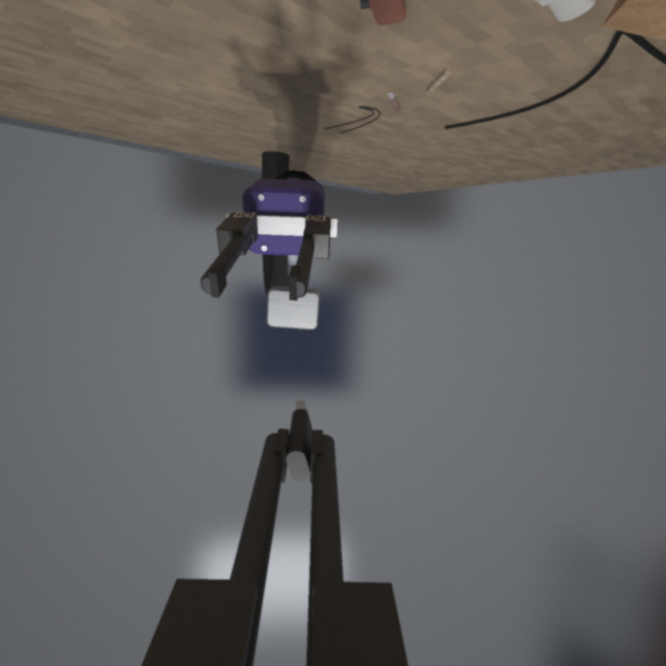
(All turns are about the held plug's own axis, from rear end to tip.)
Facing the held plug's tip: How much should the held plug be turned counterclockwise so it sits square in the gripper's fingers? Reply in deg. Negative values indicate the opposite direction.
16
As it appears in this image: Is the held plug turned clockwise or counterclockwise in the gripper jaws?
counterclockwise
